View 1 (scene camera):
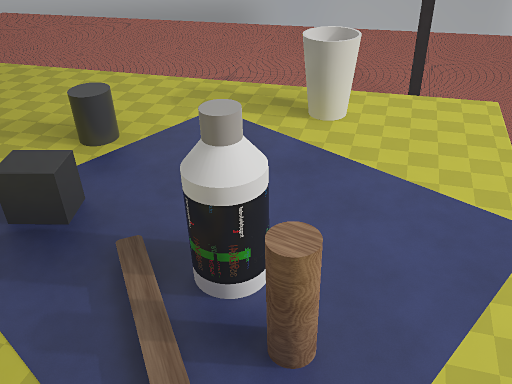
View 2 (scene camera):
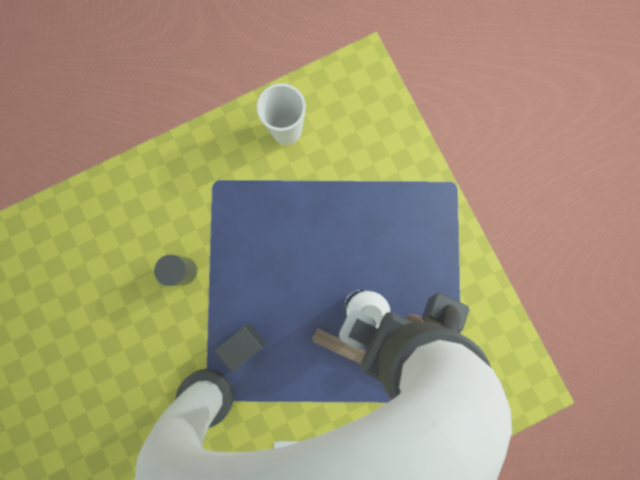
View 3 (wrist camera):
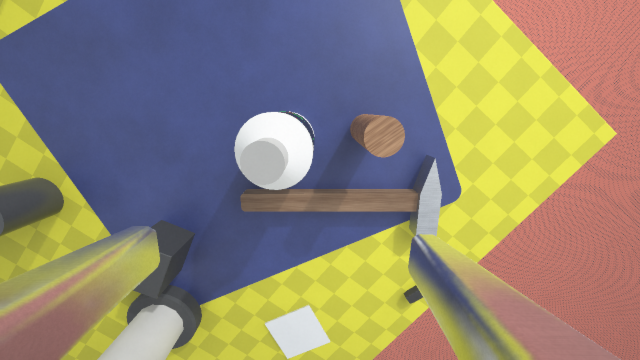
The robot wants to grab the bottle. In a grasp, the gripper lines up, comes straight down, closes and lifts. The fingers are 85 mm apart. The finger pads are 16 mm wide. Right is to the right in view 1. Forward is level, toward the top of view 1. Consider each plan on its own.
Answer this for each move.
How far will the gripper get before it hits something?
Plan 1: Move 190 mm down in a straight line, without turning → About 110 mm
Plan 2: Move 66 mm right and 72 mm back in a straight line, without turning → All the way
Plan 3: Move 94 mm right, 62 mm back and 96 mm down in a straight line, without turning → All the way
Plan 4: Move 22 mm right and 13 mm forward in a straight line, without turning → All the way
